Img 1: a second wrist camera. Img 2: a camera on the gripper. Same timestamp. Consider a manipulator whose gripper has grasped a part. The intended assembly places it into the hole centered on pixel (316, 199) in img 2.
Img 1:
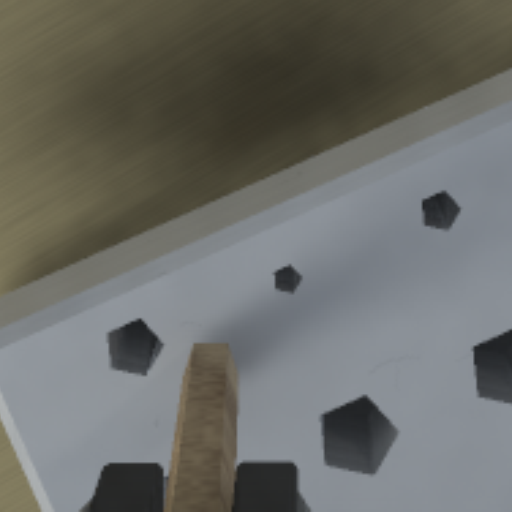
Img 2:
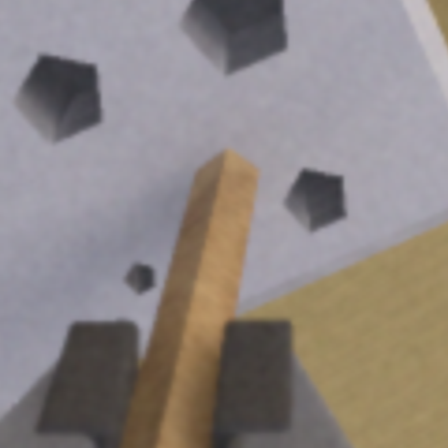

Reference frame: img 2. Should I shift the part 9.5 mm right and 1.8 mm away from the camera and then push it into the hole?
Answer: No. Twist the part 24° counterclockwise, as seen from its tail end. Then make that move, and slide it straight in.
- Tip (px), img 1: (210,366)
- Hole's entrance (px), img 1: (133,348)
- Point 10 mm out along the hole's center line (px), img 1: (124,374)
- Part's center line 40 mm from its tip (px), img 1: (199,490)
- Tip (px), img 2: (228,180)
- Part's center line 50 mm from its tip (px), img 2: (183,380)
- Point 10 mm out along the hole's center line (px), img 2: (317,230)
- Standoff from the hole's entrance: 0.3 mm
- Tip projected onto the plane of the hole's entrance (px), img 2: (228,179)
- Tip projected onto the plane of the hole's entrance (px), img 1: (211,365)
